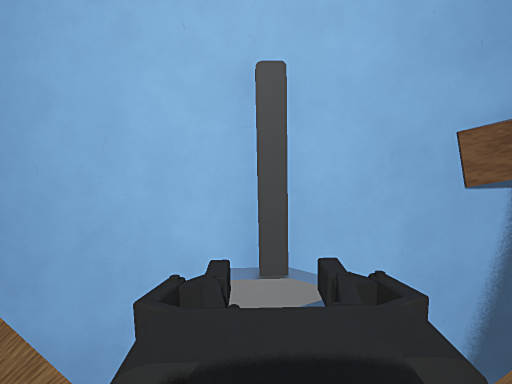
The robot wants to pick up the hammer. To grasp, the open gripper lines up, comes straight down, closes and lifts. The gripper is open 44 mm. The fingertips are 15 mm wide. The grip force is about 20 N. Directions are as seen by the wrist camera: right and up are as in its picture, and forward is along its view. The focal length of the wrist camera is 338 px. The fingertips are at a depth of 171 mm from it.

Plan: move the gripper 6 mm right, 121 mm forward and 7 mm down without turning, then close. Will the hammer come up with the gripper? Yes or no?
Yes
